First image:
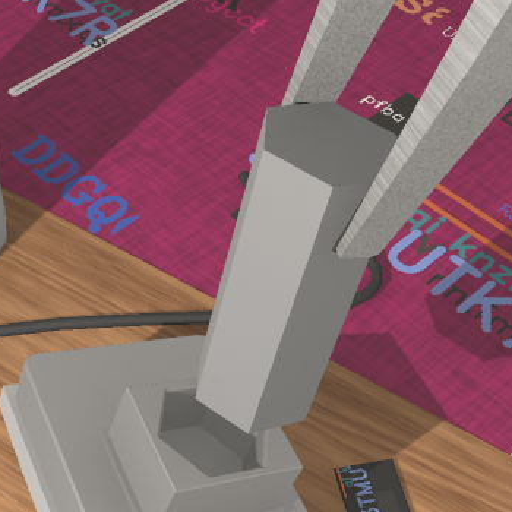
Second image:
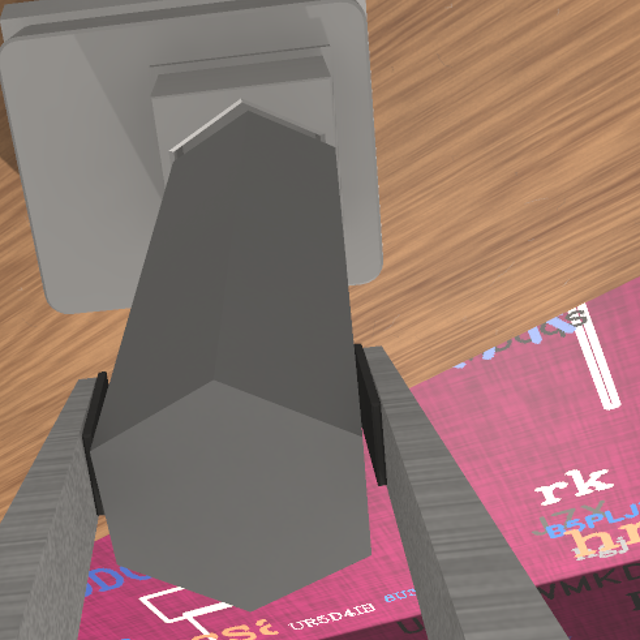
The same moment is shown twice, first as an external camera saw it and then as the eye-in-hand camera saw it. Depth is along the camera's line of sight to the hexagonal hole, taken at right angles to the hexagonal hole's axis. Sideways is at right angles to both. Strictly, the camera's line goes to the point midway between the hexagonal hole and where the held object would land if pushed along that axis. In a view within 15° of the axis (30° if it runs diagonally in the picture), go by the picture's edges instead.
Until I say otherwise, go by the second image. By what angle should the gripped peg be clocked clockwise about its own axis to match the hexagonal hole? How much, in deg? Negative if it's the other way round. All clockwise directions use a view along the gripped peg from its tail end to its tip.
0
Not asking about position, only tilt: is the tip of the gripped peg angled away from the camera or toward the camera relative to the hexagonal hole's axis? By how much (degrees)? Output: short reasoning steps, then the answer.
Tip at x=258, y=196
50 mm back along its center line: x=246, y=338
If it were straight, that would be at x=263, y=308
The difference has a component of 31.2 px away from the camera
At about 5.88 px/mm, that's 31.2 / 5.88 = 5.3 mm
Its tail end leans asin(5.3 / 50) = 6° that way, so its tip points toward the camera
Answer: Toward, 6°
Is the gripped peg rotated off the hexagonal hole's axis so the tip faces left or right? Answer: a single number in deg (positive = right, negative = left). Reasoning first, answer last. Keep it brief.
Tip at x=258, y=196
50 mm back along its center line: x=246, y=338
If it were straight, that would be at x=263, y=308
The difference has a component of 18.2 px left
At about 6.57 px/mm, that's 18.2 / 6.57 = 2.8 mm
Its tail end leans asin(2.8 / 50) = 3° that way, so its tip points right
Answer: +3
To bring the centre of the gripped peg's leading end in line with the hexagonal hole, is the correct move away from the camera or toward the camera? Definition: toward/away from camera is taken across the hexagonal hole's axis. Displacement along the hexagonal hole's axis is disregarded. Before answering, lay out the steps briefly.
The second image: tip at x=258, y=196, hexagonal hole at x=251, y=185
The first image: tip at x=251, y=386, hexagonal hole at x=214, y=426
Let g be the gap along the axis, d the offset away from the second image's camera, and s the offset to the right in the second image
s ≈ 1.4 mm
In the second image it looks 2.4 mm out along the axis: 0.32 g + 0.95 d - 0.01 s = 2.4
In the first image it looks 15.4 mm out along the axis: 0.69 g - 0.48 d - 0.55 s = 15.4
Solving: g = 20.4 mm, d = -4.3 mm
Answer: Away
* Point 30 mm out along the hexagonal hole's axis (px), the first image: x=247, y=362
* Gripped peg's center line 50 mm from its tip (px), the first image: x=294, y=256
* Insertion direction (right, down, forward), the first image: [-0.29, 0.67, 0.68]
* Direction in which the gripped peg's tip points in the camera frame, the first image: [-0.18, 0.71, 0.69]
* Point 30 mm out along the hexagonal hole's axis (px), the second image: x=252, y=235
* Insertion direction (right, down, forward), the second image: [0.02, -0.35, 0.94]
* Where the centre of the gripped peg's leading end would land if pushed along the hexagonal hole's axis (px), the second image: x=257, y=165
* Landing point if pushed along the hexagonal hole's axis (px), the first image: x=229, y=429
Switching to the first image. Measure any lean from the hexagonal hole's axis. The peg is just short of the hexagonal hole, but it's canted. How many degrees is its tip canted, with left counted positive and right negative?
-7°
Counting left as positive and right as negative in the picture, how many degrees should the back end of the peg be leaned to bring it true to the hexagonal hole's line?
-7°
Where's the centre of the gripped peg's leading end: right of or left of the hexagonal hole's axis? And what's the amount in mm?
Right, 4.3 mm
